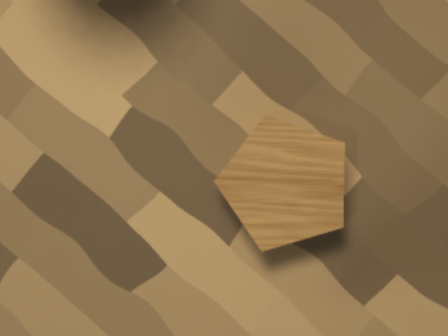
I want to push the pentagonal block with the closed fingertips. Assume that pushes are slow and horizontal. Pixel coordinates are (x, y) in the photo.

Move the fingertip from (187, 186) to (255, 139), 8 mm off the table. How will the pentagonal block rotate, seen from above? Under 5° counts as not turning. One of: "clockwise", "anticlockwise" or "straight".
clockwise
